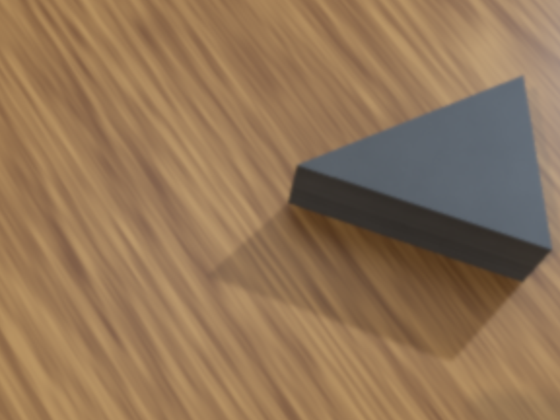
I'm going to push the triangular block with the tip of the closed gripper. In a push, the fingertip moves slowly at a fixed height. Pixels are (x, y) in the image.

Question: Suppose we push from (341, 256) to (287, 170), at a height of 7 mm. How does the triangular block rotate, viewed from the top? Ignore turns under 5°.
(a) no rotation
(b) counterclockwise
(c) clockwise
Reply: c
